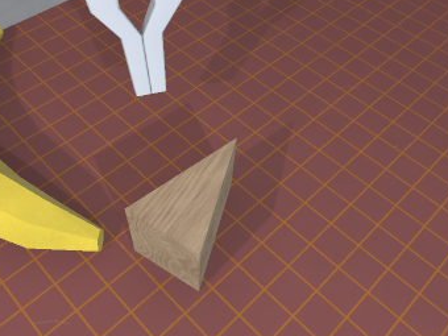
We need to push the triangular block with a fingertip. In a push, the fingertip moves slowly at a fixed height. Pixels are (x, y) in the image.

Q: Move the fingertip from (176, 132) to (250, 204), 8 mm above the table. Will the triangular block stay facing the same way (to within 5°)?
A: No
